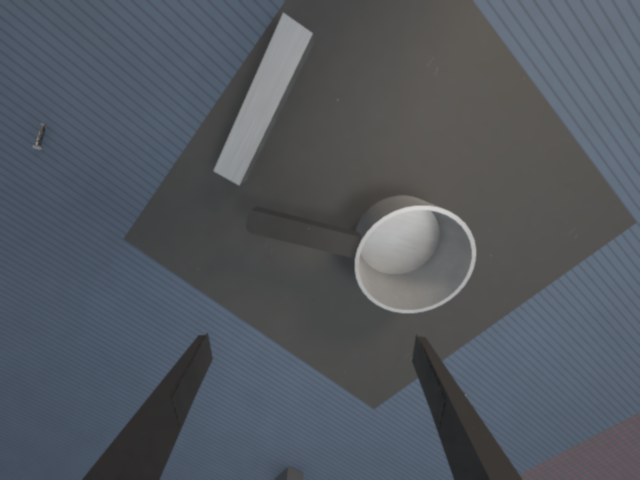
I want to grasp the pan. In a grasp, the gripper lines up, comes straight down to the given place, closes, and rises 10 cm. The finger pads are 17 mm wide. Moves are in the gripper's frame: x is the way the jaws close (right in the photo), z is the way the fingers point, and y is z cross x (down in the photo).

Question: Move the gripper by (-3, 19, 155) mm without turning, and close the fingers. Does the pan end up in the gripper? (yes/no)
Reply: yes

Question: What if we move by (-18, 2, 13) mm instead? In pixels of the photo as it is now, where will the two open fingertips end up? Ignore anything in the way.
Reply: (186, 331) and (371, 332)

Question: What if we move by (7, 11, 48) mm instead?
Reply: (249, 307) and (400, 308)

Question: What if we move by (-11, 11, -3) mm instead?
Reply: (189, 366) and (389, 368)

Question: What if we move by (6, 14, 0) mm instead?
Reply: (226, 368) and (422, 369)
